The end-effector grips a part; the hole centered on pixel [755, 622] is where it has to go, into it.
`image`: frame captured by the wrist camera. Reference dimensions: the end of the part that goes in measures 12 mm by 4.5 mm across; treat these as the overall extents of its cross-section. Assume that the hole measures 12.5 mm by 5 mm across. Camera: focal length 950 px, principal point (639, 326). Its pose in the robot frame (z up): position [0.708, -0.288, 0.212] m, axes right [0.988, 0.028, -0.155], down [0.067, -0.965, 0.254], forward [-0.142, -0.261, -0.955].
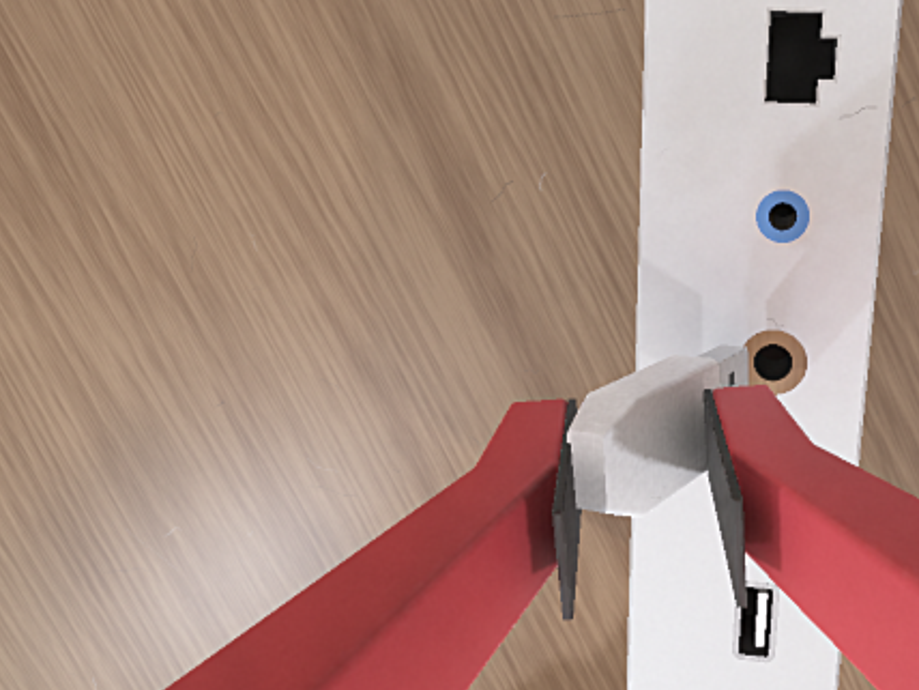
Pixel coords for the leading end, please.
(735, 386)
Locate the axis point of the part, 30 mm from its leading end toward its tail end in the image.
(626, 448)
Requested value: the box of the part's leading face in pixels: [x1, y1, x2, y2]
[719, 344, 750, 427]
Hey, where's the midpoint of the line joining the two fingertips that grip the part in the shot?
(642, 436)
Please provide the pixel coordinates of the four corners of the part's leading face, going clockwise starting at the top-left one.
(719, 344), (748, 346), (750, 427), (722, 424)
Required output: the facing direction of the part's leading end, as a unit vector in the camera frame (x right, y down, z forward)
[0.51, -0.19, 0.84]
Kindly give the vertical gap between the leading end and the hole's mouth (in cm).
0.65 cm
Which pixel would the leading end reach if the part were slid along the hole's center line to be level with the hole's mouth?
(737, 372)
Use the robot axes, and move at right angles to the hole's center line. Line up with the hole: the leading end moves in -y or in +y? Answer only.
-y
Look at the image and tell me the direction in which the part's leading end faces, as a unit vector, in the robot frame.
[0.37, -0.02, -0.93]
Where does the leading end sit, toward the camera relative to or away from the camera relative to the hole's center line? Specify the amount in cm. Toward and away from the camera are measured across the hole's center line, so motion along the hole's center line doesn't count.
Toward, 4.16 cm
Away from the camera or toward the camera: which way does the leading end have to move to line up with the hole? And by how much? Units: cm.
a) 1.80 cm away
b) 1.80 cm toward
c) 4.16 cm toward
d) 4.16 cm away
d
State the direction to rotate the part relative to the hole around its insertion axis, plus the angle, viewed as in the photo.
clockwise, 5°
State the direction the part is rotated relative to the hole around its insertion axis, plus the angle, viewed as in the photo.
counterclockwise, 5°
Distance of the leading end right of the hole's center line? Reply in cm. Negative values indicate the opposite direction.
-0.70
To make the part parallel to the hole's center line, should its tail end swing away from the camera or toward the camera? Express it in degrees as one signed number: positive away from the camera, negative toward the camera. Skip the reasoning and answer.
0
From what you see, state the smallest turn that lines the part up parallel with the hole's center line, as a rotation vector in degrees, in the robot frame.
[1, 22, 0]
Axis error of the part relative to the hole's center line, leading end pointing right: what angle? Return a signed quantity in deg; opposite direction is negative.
22
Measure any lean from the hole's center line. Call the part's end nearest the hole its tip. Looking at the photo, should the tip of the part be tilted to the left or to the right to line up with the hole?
To the left.
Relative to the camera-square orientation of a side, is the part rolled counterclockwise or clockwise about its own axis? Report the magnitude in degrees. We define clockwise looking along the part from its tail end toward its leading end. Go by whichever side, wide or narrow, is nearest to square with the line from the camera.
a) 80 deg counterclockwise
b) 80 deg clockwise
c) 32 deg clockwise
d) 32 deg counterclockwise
c
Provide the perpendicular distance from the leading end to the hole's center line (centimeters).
4.22 cm
